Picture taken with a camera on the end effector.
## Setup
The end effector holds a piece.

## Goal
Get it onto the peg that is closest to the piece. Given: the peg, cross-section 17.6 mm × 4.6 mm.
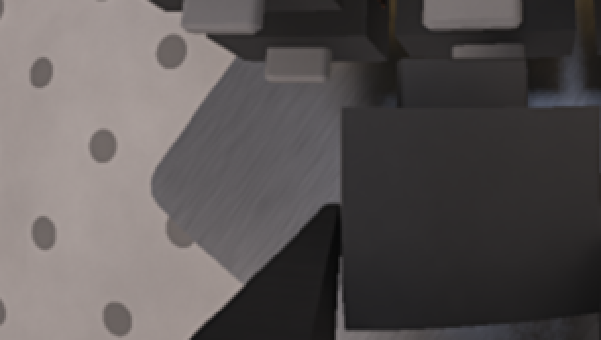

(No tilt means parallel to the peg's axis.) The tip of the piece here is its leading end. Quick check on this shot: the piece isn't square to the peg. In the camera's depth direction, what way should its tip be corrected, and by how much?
Away from the camera, 8.0°

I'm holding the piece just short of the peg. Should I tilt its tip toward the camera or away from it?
Away from the camera.

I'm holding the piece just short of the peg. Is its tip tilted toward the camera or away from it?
Toward the camera.

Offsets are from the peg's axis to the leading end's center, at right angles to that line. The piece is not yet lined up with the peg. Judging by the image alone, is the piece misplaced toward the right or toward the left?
Toward the left

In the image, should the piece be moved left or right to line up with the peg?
Right
